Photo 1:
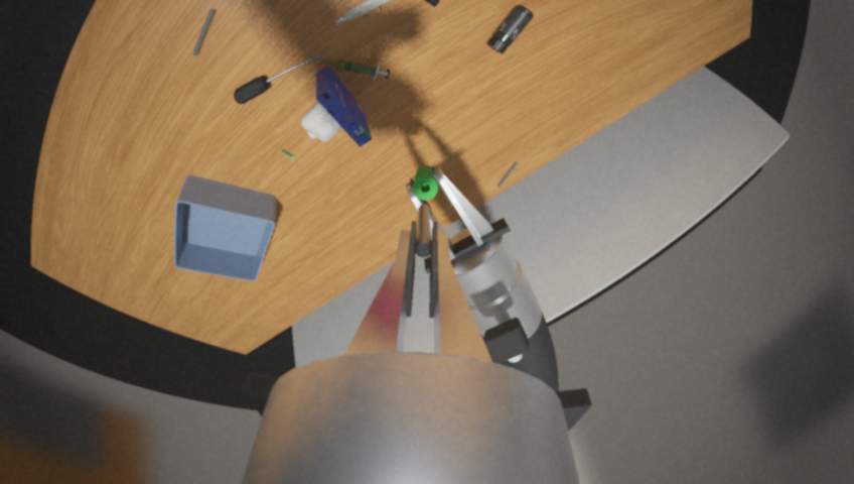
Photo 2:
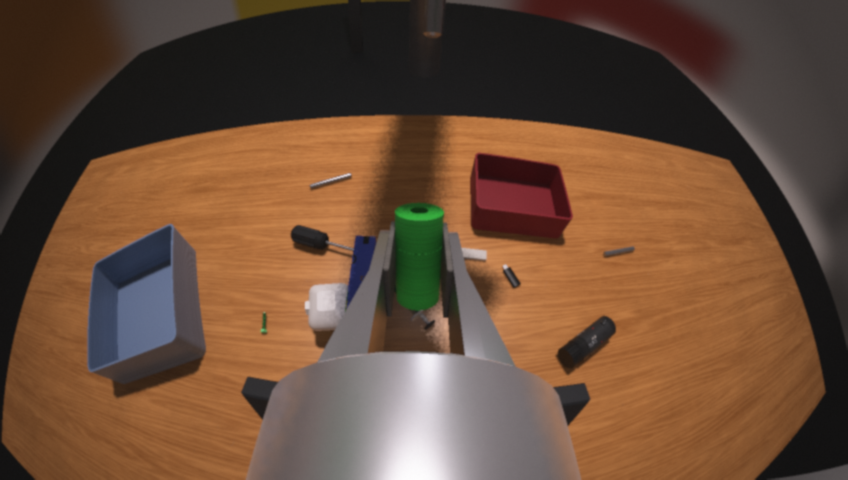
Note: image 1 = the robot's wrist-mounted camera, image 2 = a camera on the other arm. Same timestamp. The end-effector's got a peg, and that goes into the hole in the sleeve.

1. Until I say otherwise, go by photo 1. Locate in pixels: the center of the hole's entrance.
(425, 188)

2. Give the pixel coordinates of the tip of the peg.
(423, 209)

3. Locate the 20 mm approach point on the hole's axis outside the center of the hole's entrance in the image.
(424, 195)

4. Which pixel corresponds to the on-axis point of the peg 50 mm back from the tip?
(423, 243)

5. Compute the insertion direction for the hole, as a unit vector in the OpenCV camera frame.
[0.01, -0.42, 0.91]

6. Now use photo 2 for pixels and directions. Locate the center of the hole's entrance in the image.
(419, 210)

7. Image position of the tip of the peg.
(432, 36)

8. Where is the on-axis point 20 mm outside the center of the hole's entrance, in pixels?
(420, 160)

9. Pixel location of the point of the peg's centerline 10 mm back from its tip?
(433, 12)

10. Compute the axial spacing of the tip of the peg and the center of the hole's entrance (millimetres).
67.5 mm

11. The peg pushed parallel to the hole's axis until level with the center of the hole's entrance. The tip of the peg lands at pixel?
(427, 206)

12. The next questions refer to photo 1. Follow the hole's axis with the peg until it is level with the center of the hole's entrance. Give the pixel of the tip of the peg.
(425, 180)

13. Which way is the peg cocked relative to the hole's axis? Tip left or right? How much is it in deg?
left, 1°

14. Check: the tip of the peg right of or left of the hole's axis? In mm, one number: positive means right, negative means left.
0.3

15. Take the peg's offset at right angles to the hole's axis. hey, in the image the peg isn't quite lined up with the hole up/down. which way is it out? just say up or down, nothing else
up

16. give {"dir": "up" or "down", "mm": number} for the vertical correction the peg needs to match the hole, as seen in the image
{"dir": "down", "mm": 5.8}

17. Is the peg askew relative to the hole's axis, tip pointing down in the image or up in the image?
down

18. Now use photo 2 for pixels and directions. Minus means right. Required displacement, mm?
3.1 mm

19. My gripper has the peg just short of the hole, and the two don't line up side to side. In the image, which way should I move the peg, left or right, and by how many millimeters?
Left, 3.1 mm

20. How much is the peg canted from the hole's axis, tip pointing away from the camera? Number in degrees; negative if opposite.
-1
